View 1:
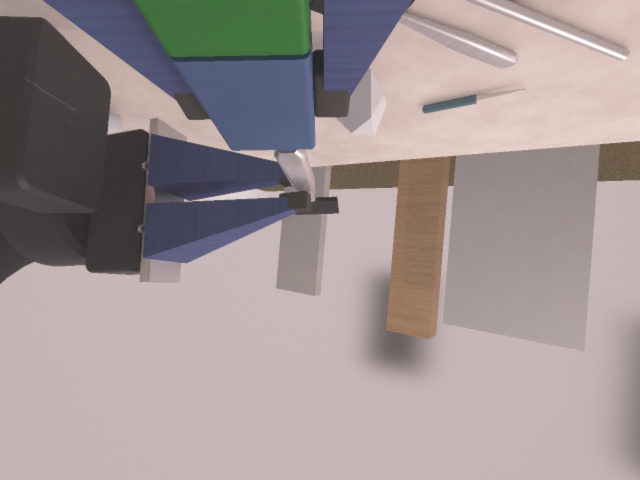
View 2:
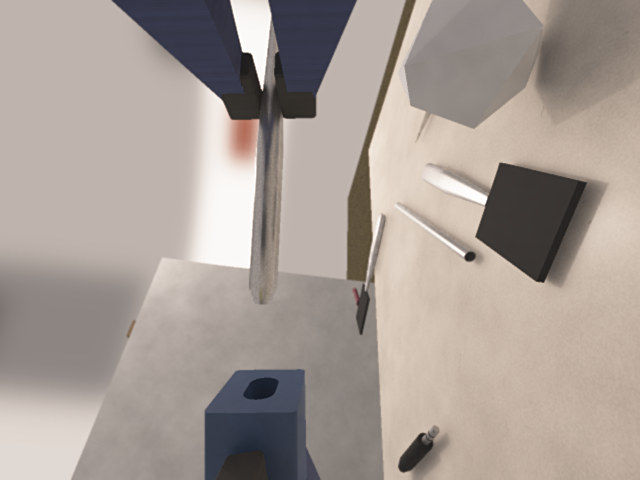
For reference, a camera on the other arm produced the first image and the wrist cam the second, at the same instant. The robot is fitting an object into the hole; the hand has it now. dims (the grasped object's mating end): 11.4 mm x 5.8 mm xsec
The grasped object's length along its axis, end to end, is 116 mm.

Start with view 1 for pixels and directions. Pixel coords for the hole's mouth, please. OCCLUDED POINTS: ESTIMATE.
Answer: [272, 119]
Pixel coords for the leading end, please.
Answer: [287, 148]
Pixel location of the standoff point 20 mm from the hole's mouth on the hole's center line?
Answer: [281, 149]
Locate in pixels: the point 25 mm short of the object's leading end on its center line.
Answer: [298, 171]
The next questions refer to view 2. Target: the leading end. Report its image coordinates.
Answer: [262, 303]
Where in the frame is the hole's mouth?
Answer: [261, 387]
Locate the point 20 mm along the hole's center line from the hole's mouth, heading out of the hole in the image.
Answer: [261, 301]
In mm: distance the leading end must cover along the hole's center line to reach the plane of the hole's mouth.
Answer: 19 mm
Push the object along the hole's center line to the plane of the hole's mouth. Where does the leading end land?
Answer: [263, 384]
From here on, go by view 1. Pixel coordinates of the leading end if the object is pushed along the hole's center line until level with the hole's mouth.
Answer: [280, 119]
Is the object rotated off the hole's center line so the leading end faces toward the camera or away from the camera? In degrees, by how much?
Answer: Toward, 2 degrees
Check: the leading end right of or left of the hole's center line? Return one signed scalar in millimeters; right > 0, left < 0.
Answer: 2
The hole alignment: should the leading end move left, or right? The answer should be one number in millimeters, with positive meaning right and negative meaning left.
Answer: -2
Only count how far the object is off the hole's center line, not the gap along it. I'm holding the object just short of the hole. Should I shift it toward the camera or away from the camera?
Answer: I should shift it away from the camera.
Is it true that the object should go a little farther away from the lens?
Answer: Yes
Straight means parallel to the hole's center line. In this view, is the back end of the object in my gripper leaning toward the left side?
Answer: No
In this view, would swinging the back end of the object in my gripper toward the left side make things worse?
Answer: No
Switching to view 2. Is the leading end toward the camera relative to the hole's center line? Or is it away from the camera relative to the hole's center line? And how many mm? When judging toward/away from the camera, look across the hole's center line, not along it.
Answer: Away, 2 mm
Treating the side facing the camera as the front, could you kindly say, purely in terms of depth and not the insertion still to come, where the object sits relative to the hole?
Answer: Behind it
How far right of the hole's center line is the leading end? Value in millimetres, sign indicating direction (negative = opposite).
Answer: 0
